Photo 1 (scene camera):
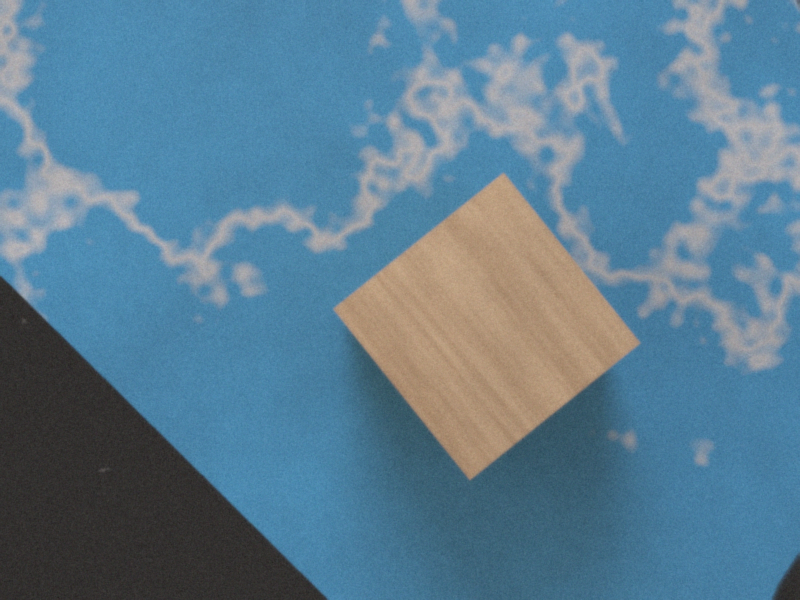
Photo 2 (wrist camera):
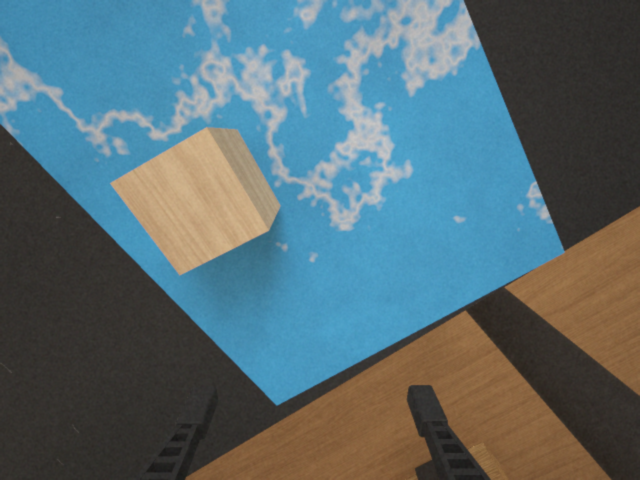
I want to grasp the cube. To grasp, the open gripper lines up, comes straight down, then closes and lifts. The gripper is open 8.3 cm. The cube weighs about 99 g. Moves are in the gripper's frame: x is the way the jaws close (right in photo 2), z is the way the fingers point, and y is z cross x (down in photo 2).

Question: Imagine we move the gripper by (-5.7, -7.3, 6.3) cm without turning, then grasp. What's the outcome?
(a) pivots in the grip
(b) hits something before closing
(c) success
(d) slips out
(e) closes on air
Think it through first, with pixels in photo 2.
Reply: Open fingertips: (134, 198) and (285, 199)
Their height above the table: 3.6 cm
Way in: clear.
The fingers overlap it by 1.9 cm from their tips.
Width at the pads: 6.4 cm
Once gripped, the pads press on it about 25° from head-on.
Weight: about 99 g
Center of mass: (210, 196), 0.2 cm horizontally from the middle of where it's gripped
The pads can hold that.
Answer: c
